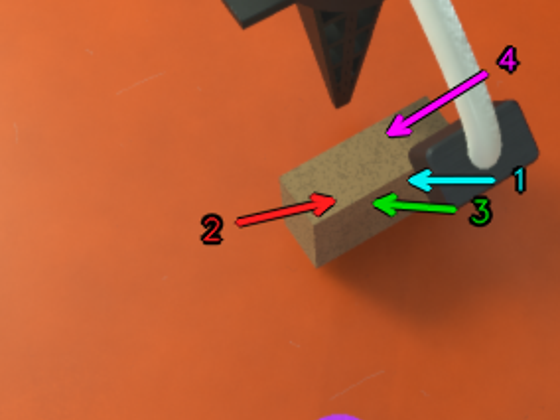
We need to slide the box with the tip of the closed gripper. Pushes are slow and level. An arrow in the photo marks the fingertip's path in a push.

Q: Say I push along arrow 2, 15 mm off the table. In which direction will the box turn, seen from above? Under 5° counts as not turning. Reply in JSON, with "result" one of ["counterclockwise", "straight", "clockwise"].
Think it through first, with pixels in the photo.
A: The push goes from (239, 222) to (330, 201).
In the photo, it goes mostly right.
The center of mass is at (370, 183). Projected to the push's height, it's at (369, 193).
The push's line passes through the center of mass.
Pushing right, through the center of mass, slides it with almost no turn.
Answer: {"result": "straight"}
